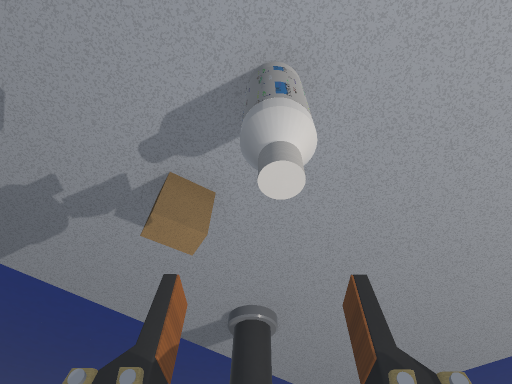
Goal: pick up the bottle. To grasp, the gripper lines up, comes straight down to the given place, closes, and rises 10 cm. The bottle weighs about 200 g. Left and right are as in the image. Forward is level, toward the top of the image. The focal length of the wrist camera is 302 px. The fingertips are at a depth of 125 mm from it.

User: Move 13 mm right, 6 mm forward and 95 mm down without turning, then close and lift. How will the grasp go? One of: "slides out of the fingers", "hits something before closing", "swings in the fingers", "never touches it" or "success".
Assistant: success
